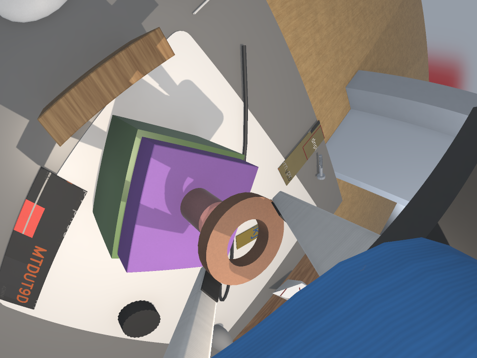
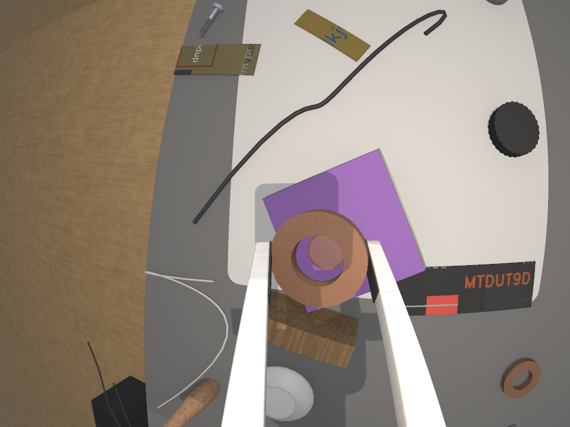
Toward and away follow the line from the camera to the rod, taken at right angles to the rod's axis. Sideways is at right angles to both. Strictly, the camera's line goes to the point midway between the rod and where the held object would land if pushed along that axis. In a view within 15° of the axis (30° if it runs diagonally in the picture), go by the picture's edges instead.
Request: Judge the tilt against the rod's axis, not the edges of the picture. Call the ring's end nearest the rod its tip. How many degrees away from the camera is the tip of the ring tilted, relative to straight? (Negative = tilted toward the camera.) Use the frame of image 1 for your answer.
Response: 7°
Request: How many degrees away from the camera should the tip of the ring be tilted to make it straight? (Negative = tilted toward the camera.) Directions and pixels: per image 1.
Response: -7°
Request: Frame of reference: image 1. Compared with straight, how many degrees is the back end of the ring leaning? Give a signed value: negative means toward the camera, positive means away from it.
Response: -7°
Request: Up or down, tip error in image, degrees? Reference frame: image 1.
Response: Down 2°
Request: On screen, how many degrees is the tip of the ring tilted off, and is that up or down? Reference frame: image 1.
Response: 2°, down
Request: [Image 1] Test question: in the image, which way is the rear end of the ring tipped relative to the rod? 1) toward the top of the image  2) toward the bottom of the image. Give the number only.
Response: 1
